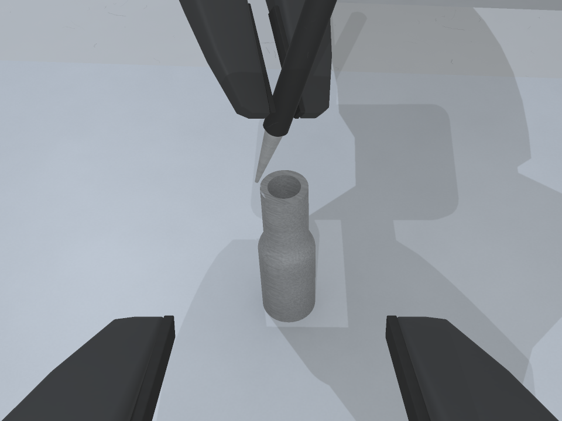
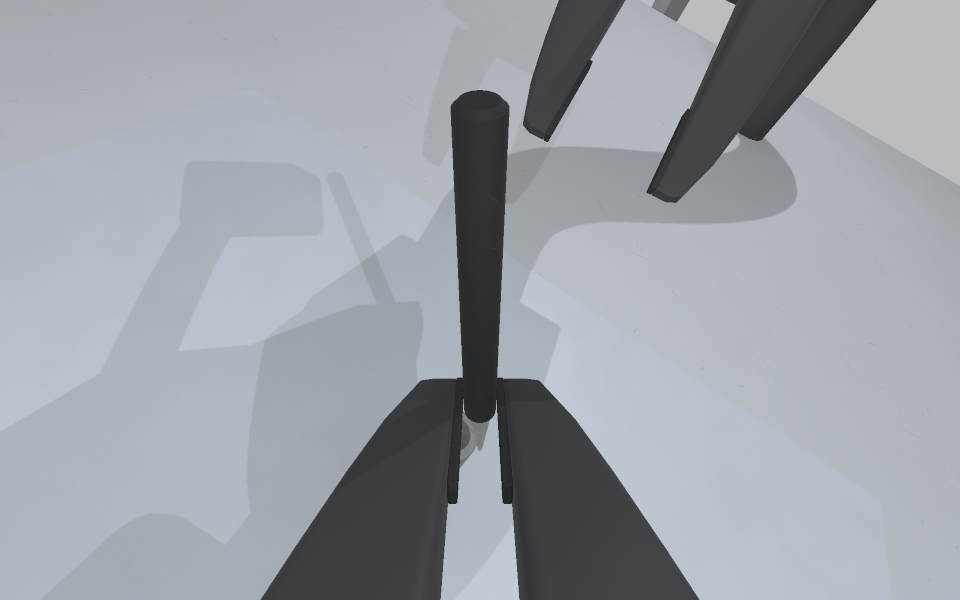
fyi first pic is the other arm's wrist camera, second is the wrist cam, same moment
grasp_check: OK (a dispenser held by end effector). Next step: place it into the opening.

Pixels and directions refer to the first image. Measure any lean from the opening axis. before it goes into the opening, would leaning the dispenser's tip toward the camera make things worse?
yes
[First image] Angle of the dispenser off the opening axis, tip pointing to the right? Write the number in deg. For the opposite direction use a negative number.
-18.7
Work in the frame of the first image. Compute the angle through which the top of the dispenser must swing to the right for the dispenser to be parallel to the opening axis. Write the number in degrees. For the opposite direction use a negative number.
-18.7
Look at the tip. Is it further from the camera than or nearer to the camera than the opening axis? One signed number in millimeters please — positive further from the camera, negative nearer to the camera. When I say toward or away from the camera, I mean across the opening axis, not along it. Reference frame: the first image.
1
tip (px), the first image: (256, 181)
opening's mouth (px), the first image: (284, 186)
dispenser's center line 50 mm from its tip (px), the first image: (307, 37)
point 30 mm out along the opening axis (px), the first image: (280, 108)
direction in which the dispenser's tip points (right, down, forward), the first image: [-0.28, 0.71, 0.64]
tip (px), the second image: (480, 449)
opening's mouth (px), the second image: (452, 433)
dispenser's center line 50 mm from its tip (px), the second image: (480, 329)
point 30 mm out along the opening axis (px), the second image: (489, 379)
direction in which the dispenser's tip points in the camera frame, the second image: [0.00, 0.69, 0.73]
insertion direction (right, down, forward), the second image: [-0.32, 0.61, 0.72]
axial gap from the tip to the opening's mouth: 2 mm
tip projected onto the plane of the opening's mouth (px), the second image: (478, 451)
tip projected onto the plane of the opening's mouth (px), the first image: (256, 185)
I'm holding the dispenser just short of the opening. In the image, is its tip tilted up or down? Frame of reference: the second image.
Down
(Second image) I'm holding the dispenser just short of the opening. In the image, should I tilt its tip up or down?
Up
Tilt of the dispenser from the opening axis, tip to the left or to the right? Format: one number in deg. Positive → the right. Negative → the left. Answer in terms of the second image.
18.7
